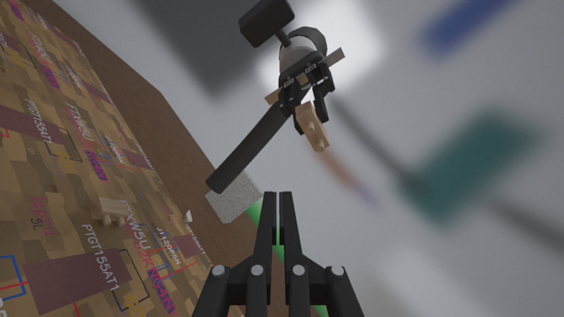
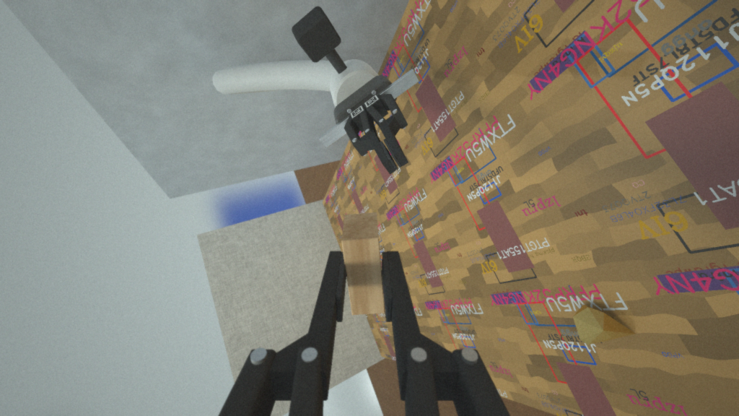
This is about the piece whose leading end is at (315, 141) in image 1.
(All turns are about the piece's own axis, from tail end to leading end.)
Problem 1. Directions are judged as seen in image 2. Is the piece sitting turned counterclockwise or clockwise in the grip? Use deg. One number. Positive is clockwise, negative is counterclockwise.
-5
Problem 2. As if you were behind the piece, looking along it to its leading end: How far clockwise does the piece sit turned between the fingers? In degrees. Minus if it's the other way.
-5
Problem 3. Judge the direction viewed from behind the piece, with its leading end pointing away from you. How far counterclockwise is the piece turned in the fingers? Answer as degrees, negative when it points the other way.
5
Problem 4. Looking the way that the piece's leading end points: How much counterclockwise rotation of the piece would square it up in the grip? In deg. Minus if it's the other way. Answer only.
-5
